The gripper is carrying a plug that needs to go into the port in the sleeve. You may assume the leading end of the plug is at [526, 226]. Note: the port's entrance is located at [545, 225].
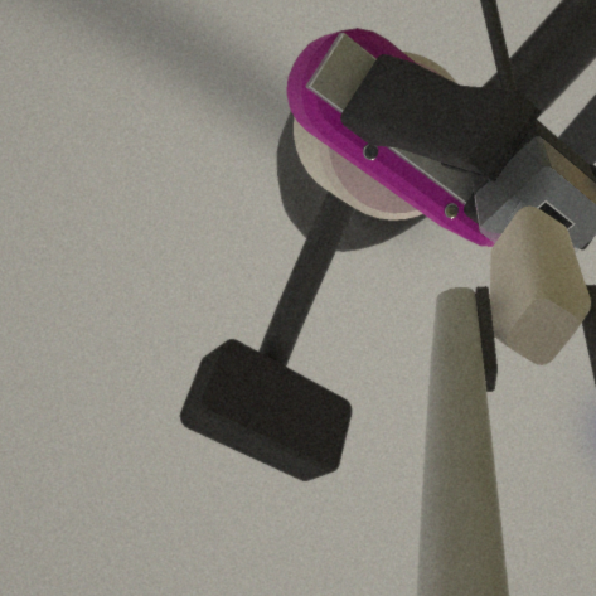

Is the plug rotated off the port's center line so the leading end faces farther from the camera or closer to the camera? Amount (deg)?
19 deg farther
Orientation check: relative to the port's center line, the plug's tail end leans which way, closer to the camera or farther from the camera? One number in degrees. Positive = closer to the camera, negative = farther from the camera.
19
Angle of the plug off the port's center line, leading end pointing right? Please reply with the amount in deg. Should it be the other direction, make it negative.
1
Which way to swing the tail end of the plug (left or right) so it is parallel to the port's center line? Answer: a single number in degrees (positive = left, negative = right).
-1
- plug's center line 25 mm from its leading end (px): [532, 267]
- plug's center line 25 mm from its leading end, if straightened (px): [546, 307]
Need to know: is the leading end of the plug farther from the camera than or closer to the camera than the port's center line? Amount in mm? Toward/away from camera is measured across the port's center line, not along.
6.2 mm closer
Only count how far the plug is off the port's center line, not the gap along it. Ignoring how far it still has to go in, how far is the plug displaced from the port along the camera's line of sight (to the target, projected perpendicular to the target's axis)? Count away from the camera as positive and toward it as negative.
-6.2 mm
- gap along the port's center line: 7.4 mm
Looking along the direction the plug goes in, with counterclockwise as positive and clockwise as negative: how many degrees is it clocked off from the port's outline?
10°
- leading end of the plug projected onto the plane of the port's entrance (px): [521, 206]
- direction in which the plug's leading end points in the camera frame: [0.12, -0.39, 0.91]
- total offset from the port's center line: 7.3 mm
